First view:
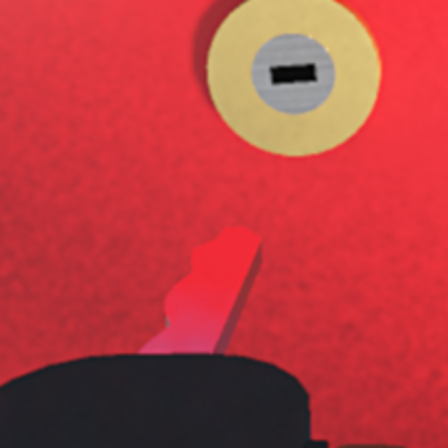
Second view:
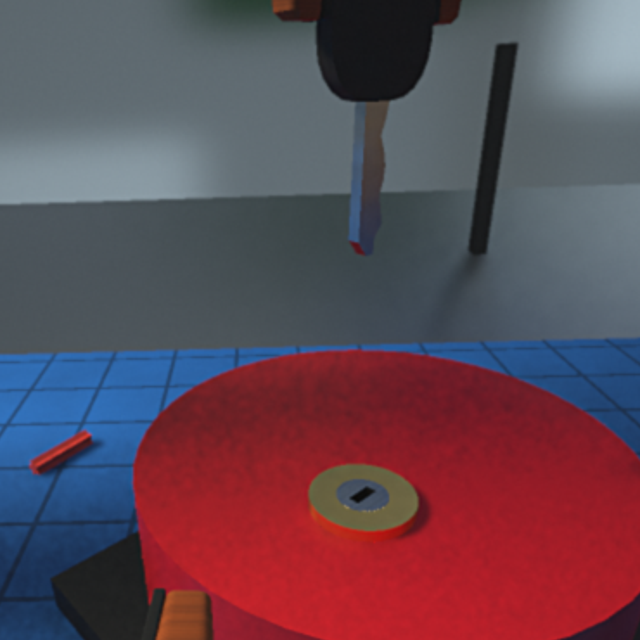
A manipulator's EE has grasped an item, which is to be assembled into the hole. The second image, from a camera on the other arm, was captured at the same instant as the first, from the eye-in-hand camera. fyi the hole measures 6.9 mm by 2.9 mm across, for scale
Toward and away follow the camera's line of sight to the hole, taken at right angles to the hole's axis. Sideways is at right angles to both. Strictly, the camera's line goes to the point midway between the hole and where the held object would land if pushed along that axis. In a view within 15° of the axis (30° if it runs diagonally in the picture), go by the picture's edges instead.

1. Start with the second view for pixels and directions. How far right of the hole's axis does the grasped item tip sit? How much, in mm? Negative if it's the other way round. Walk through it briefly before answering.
Tip at (364, 253), hole at (362, 494)
Gap along the axis ≈ 58.2 mm
Pushed straight in, it lands at (349, 495)
Its miss has a component of 12.6 px left
Scale that way ≈ 4.28 px/mm
Offset = 12.6 / 4.28 = 2.9 mm
=> -2.9
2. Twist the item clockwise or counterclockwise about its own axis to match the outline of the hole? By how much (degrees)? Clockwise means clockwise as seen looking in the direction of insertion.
counterclockwise, 4°
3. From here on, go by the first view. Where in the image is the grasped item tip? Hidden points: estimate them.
(234, 238)
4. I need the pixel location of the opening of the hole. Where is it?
(293, 74)
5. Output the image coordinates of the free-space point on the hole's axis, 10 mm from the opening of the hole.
(283, 92)
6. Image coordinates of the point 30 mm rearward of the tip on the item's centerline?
(159, 392)
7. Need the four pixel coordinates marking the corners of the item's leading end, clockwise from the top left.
(224, 227), (243, 227), (245, 250), (225, 250)
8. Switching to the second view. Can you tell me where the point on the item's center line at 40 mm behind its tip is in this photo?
(378, 15)
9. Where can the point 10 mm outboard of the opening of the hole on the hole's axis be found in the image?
(365, 459)
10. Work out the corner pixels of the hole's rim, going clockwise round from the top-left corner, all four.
(348, 498), (366, 486), (376, 491), (358, 504)
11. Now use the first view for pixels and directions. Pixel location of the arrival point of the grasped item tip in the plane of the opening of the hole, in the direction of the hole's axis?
(309, 85)
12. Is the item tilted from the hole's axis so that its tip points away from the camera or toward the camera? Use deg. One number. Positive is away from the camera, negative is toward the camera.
0
